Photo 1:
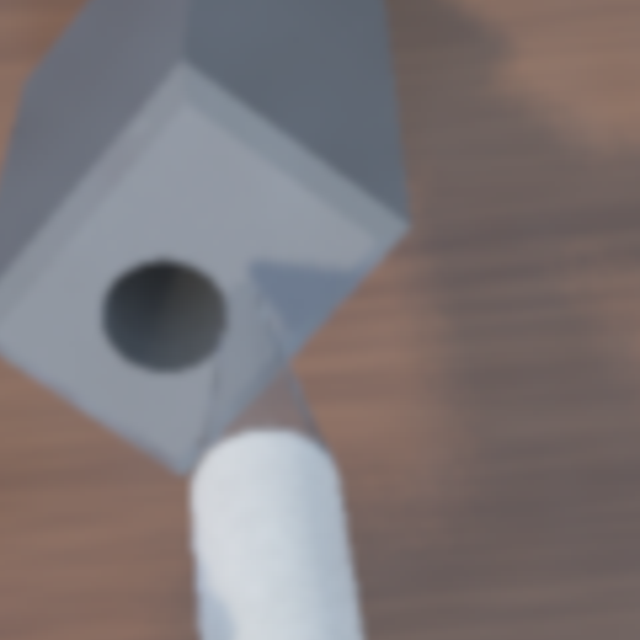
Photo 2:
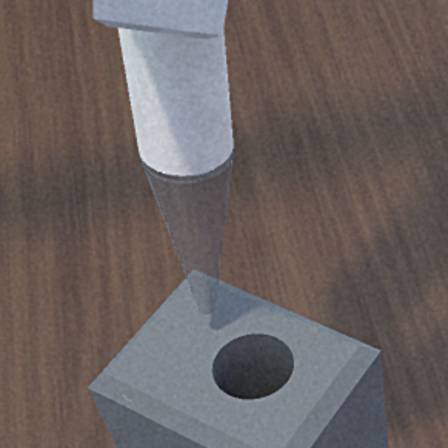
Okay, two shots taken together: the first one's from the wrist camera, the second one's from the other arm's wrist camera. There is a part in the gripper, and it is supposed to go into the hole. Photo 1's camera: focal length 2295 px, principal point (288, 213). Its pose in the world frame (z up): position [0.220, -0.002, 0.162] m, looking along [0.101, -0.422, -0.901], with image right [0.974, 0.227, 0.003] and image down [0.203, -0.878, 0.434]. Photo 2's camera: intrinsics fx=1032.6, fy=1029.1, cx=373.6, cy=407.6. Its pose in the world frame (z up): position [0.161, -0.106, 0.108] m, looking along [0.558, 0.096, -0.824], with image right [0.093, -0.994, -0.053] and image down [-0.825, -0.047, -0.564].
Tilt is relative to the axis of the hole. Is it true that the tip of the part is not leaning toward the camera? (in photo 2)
No
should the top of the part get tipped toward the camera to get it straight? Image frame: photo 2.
yes
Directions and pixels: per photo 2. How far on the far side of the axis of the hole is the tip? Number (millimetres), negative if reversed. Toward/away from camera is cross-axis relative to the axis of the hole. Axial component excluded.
+6.3
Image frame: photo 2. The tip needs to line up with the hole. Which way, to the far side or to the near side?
near side
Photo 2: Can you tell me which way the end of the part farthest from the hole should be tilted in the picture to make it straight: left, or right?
Left
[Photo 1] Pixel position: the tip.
(243, 292)
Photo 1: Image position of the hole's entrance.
(165, 317)
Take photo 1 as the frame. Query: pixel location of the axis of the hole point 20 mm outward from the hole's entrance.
(151, 464)
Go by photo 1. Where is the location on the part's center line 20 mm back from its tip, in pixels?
(262, 467)
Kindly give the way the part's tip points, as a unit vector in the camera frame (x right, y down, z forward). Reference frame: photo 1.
[-0.08, -0.52, 0.85]
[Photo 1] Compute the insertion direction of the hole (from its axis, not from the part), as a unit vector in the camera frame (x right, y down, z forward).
[0.00, -0.43, 0.90]
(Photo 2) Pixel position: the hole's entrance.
(253, 365)
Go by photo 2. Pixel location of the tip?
(206, 308)
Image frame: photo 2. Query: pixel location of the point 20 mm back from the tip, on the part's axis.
(188, 164)
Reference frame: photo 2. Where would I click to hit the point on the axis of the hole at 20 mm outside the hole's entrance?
(222, 243)
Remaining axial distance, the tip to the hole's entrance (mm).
4.2 mm
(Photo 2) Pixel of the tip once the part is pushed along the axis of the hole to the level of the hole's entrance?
(213, 331)
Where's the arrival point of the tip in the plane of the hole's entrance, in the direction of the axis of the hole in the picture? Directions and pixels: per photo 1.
(244, 264)
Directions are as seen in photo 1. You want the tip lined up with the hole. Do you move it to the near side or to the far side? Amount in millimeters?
4.6 mm to the far side
